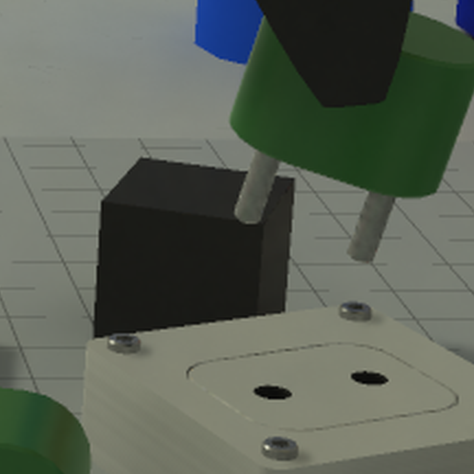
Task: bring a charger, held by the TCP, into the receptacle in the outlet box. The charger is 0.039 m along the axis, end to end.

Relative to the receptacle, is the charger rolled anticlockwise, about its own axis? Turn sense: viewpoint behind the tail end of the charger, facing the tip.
no
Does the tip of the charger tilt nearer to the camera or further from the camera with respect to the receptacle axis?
further
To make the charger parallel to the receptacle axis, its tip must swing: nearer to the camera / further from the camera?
nearer
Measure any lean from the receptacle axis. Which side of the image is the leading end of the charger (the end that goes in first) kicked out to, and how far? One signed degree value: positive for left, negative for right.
14°
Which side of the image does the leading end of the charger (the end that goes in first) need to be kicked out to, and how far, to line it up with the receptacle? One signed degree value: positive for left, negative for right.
-14°
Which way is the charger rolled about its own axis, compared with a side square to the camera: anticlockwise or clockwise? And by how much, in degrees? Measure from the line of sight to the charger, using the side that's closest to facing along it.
2° anticlockwise
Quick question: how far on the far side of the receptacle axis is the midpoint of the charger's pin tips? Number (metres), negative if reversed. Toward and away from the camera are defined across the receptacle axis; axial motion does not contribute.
-0.0038
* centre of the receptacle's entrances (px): (321, 385)
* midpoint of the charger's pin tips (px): (302, 238)
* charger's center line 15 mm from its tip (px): (331, 156)
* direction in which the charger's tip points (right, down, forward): [-0.23, 0.90, 0.36]
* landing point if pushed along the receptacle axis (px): (290, 390)
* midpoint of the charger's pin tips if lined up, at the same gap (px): (333, 234)
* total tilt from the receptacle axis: 14°
